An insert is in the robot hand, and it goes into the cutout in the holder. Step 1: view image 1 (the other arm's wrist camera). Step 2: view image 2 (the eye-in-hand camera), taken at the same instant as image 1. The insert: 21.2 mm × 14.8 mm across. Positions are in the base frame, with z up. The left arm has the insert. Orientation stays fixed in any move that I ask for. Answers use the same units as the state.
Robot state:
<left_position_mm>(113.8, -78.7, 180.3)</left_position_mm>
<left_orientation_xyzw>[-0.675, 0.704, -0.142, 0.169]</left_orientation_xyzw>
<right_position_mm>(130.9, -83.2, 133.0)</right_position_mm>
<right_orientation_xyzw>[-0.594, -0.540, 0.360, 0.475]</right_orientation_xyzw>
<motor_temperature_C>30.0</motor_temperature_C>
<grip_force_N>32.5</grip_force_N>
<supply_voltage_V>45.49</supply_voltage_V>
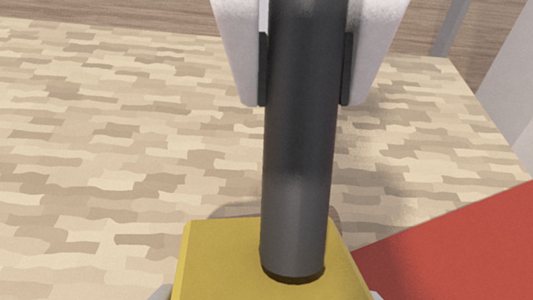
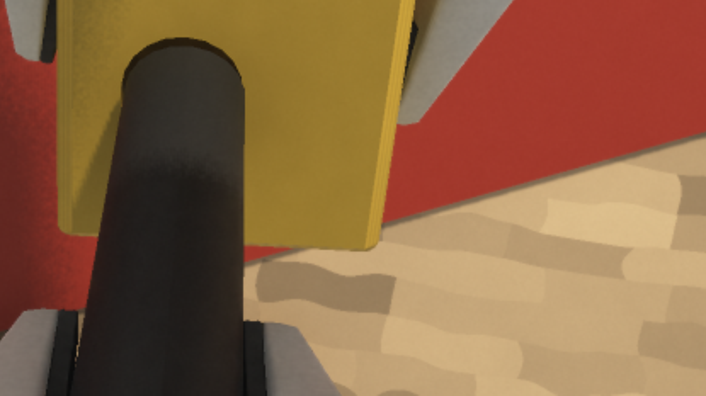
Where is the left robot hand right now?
(113.8, -78.7, 180.3)
